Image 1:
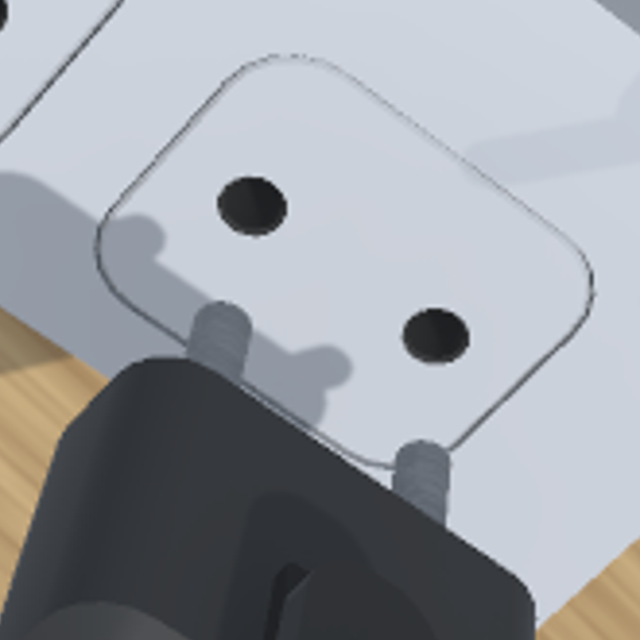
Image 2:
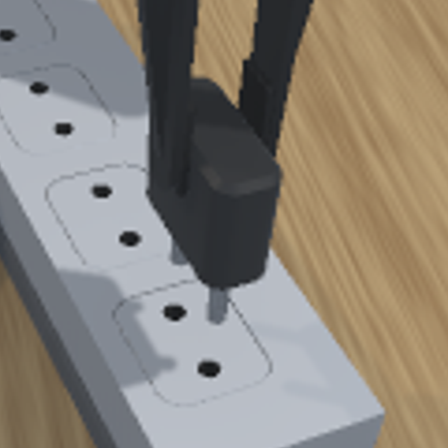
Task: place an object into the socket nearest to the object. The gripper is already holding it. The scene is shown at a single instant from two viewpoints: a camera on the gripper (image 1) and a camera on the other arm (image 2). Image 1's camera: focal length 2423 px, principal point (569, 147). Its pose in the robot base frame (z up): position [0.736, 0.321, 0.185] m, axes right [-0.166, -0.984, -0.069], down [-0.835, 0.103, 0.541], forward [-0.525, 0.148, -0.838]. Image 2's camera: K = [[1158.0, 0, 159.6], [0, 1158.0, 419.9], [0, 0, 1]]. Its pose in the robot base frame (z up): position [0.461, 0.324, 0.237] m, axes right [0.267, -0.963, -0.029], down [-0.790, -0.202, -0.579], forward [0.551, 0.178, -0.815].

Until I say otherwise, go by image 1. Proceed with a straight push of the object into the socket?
Yes. It's lined up and straight, so guide it straight in.
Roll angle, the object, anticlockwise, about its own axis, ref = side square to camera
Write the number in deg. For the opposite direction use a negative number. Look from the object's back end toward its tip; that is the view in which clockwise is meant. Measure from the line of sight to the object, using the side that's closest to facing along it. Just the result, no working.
-30
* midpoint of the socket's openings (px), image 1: (345, 272)
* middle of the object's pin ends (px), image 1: (325, 392)
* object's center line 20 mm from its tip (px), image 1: (296, 559)
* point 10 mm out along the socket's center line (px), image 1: (333, 340)
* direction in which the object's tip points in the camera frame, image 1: [0.01, -0.48, 0.88]
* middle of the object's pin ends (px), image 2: (197, 288)
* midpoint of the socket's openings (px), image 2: (191, 339)
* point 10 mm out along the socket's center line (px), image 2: (195, 310)
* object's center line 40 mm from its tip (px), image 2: (214, 146)
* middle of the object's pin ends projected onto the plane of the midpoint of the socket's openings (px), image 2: (191, 339)
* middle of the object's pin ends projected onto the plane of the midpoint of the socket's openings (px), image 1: (345, 272)
